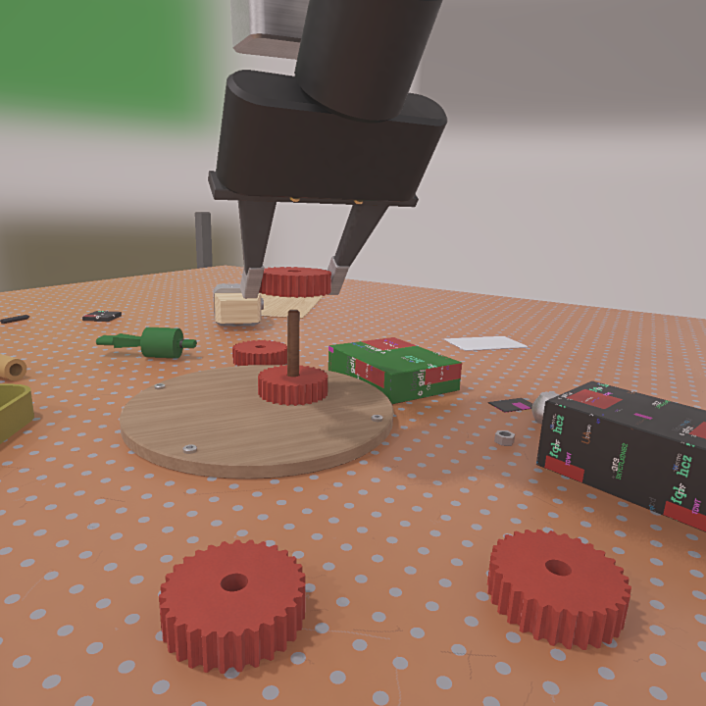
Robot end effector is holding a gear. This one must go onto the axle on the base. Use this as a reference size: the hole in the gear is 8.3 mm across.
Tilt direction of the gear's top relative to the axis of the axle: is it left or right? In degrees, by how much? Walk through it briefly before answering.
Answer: Leading end at (294, 291)
10 mm back along its center line: (294, 274)
If it were straight, that would be at (294, 274)
The difference has a component of 0.0 px left
At about 1.71 px/mm, that's 0.0 / 1.71 = 0.0 mm
Its top leans asin(0.0 / 10) = 0° that way
Answer: 0°

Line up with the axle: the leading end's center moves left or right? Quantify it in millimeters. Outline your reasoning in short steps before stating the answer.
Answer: Leading end at (294, 291), axle at (293, 309)
Gap along the axis ≈ 11.1 mm
Pushed straight on, it lands at (294, 310)
Its miss has a component of 0.4 px right
Scale that way ≈ 1.68 px/mm
Offset = 0.4 / 1.68 = 0.2 mm
Answer: Left, 0.2 mm
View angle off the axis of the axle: 79°
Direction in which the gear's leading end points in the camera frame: [-0.04, 0.96, 0.28]
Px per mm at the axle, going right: 1.7
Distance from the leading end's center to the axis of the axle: 0.4 mm
